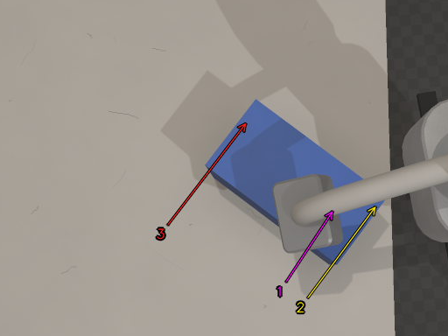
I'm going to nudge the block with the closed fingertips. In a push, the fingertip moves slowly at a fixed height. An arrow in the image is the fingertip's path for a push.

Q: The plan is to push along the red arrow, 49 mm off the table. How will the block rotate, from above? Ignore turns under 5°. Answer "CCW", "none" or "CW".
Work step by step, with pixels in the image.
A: The push goes from (167, 224) to (245, 123).
In the image, it goes mostly up.
The center of mass is at (294, 186).
The push's line passes left of the center of mass.
Pushing up, left of the center of mass, turns it clockwise.
Answer: CW
